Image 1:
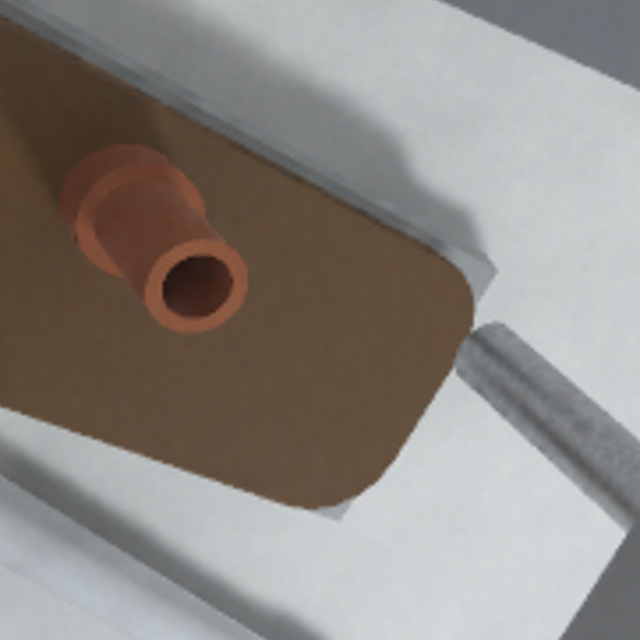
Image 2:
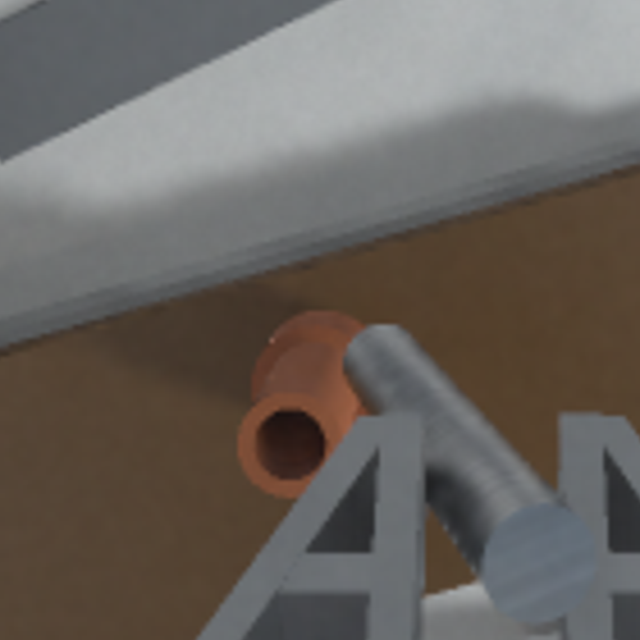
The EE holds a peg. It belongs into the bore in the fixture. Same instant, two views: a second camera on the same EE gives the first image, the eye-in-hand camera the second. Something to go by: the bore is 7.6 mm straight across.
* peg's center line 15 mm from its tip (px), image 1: (572, 431)
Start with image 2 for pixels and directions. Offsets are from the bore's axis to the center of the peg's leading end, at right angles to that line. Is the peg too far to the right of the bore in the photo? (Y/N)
Y
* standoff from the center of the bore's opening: 31 mm
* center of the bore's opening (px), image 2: (290, 444)
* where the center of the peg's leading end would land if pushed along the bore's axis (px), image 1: (367, 254)
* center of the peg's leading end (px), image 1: (484, 351)
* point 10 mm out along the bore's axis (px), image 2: (278, 472)
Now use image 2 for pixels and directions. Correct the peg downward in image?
Yes
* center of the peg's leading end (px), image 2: (382, 363)
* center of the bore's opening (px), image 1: (197, 286)
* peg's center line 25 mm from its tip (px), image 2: (443, 440)
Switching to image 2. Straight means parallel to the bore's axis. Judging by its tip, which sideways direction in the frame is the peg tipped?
Left
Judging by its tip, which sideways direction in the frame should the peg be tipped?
Right
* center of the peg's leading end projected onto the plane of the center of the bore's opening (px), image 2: (402, 295)
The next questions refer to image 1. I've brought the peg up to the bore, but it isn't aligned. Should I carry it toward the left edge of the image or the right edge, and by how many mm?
The left edge, 20 mm
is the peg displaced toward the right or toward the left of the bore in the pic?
toward the right
